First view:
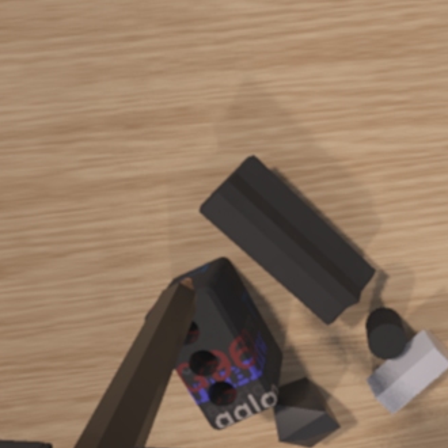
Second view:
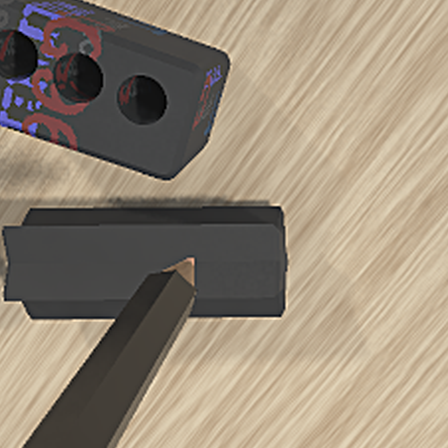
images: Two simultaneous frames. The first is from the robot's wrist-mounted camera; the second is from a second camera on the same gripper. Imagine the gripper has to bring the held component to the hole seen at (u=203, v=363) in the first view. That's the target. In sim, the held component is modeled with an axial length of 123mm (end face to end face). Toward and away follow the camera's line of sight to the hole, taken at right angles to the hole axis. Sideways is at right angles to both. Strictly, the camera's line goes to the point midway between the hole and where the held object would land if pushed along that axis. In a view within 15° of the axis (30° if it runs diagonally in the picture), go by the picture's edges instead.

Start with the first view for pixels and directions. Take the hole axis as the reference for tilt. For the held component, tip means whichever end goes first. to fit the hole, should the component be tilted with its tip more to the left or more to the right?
right
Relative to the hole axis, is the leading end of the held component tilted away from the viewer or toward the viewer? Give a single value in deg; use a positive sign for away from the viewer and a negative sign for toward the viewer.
3
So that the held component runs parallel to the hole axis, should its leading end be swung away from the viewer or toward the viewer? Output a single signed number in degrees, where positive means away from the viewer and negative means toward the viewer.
-3
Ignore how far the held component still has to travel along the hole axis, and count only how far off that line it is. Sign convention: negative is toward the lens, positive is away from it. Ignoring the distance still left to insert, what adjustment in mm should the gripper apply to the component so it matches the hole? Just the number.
41
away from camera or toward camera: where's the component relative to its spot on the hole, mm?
toward camera, 41 mm
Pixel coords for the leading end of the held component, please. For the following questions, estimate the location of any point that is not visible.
(188, 279)
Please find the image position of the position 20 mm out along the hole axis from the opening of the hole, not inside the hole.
(192, 389)
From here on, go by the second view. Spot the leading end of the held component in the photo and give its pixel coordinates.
(191, 259)
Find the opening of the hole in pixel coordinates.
(78, 78)
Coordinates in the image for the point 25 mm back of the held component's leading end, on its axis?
(160, 308)
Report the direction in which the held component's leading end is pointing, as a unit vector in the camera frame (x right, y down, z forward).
[0.01, -0.38, 0.93]
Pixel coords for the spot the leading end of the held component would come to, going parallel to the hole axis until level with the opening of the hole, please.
(214, 223)
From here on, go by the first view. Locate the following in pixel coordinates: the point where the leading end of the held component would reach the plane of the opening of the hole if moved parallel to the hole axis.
(206, 252)
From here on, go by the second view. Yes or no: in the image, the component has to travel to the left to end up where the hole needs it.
Yes
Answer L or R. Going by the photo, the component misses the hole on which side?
R
